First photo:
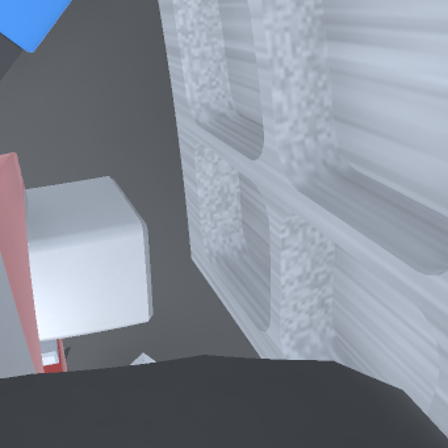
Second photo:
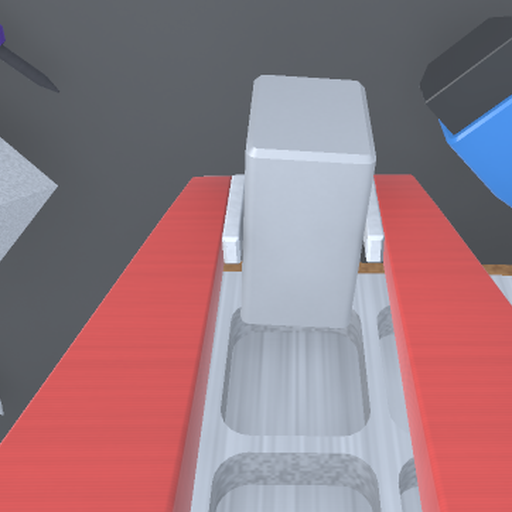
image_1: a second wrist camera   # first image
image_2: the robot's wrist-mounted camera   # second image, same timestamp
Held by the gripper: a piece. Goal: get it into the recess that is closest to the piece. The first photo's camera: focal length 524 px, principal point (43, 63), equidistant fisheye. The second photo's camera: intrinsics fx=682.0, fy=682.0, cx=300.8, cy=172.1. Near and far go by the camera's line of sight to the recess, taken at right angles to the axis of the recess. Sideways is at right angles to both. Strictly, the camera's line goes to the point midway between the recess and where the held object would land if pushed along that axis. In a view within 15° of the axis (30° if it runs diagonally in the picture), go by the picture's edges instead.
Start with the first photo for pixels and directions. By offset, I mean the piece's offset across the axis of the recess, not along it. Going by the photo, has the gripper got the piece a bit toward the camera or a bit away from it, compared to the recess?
A bit away from the camera, 5 mm.

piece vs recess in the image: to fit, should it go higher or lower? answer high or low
low

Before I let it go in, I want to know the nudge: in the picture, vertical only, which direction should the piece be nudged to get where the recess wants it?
Down

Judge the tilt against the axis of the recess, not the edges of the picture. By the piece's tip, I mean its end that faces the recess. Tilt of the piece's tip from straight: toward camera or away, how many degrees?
Away, 3°

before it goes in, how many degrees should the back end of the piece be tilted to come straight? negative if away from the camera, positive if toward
-3°
